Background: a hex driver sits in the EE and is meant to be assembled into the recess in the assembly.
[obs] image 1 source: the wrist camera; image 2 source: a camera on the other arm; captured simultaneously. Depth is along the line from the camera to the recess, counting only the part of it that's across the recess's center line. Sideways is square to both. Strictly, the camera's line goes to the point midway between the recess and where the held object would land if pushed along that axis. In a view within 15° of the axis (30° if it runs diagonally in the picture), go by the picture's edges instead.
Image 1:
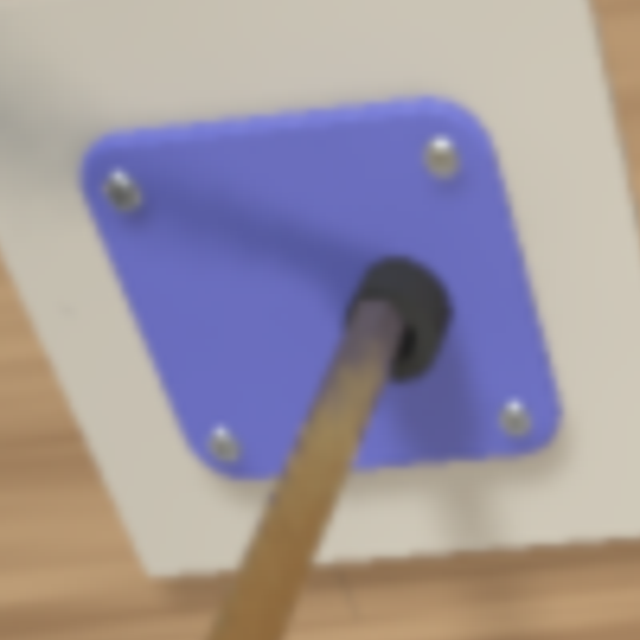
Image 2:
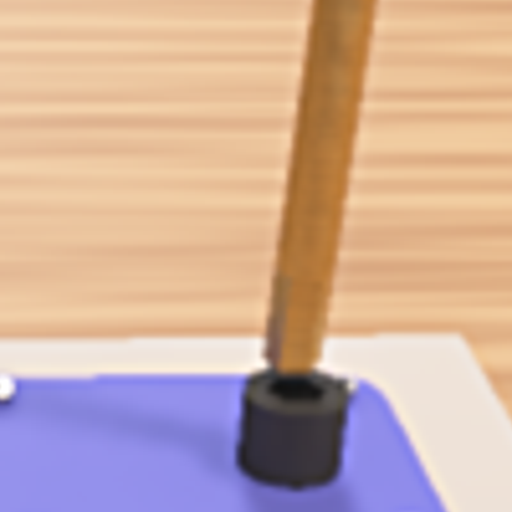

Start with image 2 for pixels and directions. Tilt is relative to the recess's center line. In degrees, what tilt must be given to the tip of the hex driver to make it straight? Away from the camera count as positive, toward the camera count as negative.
+3°
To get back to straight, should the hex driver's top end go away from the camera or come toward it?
Toward
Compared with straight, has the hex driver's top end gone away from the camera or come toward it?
Away
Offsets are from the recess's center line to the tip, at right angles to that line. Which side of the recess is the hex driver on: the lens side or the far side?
the far side
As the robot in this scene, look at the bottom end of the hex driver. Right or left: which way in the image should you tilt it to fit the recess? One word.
right
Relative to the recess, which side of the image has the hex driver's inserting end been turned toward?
Left
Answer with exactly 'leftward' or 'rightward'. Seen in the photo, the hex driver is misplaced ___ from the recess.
leftward
